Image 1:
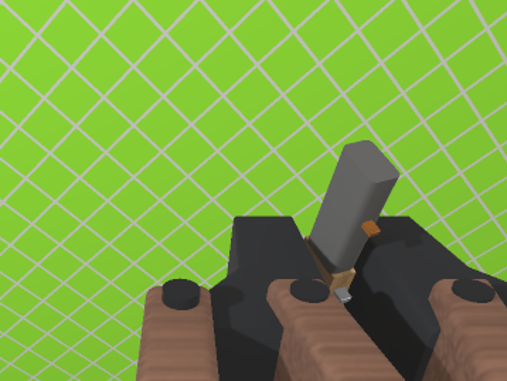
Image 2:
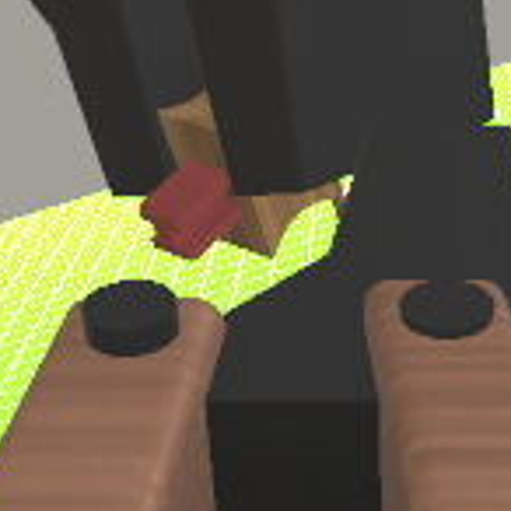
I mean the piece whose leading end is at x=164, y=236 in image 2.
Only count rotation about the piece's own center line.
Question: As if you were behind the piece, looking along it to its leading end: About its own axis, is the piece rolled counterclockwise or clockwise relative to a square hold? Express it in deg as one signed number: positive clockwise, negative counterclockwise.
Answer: -19
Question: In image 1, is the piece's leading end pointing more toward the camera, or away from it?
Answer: Away
